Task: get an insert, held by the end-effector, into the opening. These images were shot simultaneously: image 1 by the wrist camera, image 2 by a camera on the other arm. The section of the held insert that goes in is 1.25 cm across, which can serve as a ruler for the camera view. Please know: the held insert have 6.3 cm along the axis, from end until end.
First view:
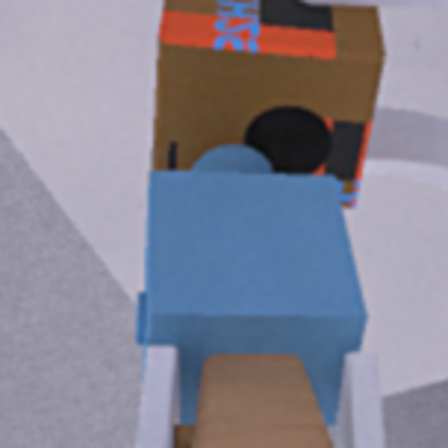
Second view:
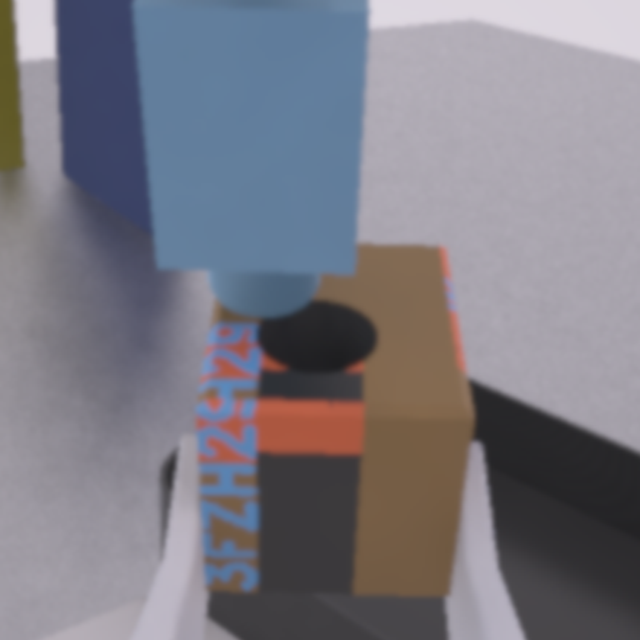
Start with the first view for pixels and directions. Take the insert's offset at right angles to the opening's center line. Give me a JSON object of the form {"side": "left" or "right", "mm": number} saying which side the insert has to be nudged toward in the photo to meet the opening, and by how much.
{"side": "right", "mm": 8.2}

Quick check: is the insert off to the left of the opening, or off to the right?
It's off to the left.

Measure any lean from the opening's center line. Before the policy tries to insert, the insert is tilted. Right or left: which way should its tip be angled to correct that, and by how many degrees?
Right, 6 degrees

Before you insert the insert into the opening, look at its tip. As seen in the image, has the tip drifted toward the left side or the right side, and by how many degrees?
The left side, 6 degrees

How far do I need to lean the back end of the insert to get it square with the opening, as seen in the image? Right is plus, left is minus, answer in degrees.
-6°

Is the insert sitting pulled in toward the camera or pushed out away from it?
Pushed out away from the camera, 5.4 mm.

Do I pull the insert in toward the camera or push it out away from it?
Pull it in toward the camera, 5.4 mm.

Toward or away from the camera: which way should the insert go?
Toward the camera
